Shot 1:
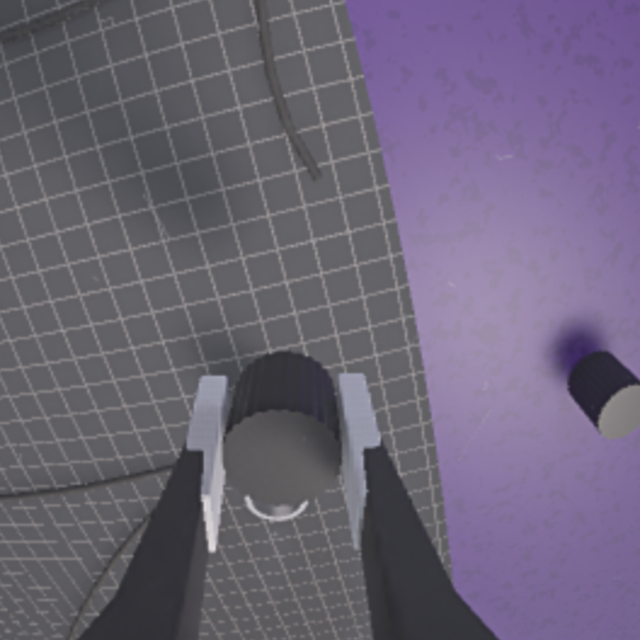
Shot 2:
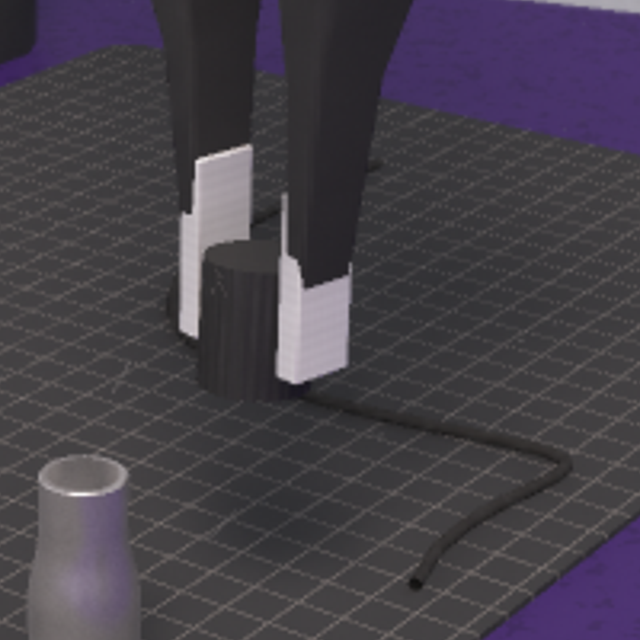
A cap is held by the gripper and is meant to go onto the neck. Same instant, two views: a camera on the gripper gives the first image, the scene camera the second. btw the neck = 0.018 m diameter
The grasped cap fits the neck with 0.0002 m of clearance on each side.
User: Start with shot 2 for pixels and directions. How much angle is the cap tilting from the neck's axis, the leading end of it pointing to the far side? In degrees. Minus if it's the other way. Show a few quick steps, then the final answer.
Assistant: If it were straight, the cap would be seen about 66° from end-on
It's seen about 71° from end-on
Its tail end leans 71 - 66 = 5° to the far side, so its leading end points to the near side
Answer: -5
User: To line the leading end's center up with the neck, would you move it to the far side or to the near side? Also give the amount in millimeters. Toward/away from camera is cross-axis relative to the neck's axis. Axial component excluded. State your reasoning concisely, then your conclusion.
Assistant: Shot 2: leading end at (253, 383), neck at (83, 474)
Shot 1: leading end at (285, 395), neck at (276, 499)
Let g be the gap along the axis, d the offset away from shot 2's camera, and s the offset to the right in shot 2
s ≈ 34.1 mm
In shot 2 it looks 18.6 mm out along the axis: 0.9 g + 0.44 d - 0.02 s = 18.6
In shot 1 it looks -24.9 mm out along the axis: 0.69 g - 0.46 d - 0.55 s = -24.9
Solving: g = 8.6 mm, d = 26.2 mm
Answer: 26.2 mm to the near side
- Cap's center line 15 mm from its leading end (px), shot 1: (283, 428)
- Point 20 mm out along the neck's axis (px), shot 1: (276, 550)
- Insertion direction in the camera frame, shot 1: [0.02, -0.23, 0.97]
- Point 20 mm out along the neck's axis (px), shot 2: (83, 382)
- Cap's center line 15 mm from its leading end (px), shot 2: (257, 313)
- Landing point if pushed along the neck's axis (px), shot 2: (252, 420)
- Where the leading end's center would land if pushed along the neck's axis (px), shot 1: (285, 376)
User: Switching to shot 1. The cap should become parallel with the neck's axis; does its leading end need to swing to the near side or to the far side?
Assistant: Near side
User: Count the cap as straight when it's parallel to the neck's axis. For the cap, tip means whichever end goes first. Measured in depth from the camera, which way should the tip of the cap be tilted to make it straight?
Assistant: Toward the camera
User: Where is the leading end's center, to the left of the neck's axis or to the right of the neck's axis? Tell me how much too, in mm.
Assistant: 2.4 mm right
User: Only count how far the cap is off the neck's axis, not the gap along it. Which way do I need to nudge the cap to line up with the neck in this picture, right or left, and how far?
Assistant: Left, 2.4 mm
